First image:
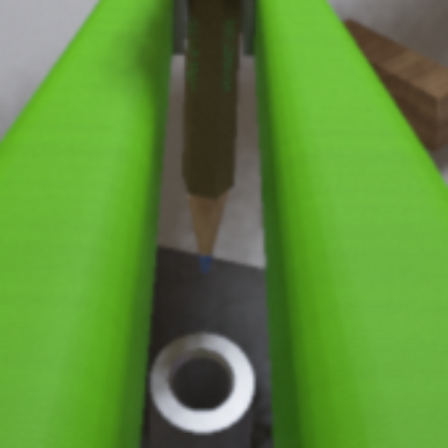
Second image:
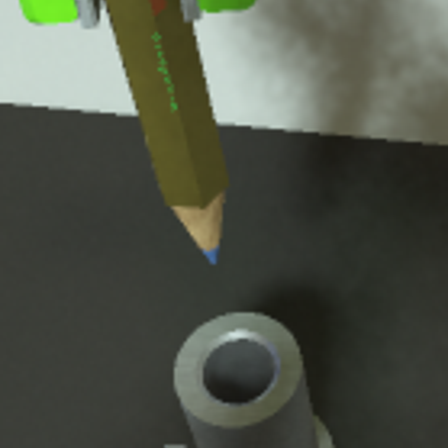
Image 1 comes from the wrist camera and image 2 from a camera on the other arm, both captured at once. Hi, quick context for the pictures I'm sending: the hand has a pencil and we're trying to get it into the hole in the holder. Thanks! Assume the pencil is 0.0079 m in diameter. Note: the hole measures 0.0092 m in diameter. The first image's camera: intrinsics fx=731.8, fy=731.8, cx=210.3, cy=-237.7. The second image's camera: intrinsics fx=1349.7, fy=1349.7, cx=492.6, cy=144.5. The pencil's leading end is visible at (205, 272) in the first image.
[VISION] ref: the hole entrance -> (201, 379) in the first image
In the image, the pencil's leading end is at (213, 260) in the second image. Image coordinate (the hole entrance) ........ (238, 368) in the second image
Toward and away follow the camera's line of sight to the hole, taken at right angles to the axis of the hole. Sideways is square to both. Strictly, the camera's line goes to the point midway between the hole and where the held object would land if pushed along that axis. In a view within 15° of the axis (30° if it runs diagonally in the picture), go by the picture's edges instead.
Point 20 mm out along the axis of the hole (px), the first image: (205, 262)
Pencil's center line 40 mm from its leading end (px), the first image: (213, 22)
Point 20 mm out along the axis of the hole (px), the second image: (215, 289)
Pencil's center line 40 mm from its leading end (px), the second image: (150, 19)
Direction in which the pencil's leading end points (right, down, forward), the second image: [-0.02, 0.62, 0.78]
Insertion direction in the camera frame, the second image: [-0.02, 0.59, 0.81]
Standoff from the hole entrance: 21 mm
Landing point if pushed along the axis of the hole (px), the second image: (237, 346)
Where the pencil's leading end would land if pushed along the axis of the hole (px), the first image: (201, 398)

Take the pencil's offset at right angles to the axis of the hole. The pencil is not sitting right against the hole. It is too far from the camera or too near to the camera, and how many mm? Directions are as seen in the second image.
Too far from the camera, by 3 mm.

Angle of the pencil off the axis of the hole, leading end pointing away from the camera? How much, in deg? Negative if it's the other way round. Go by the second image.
-2.4

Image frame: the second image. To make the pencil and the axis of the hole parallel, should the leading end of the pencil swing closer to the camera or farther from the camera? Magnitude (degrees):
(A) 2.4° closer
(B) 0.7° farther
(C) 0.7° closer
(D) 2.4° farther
D
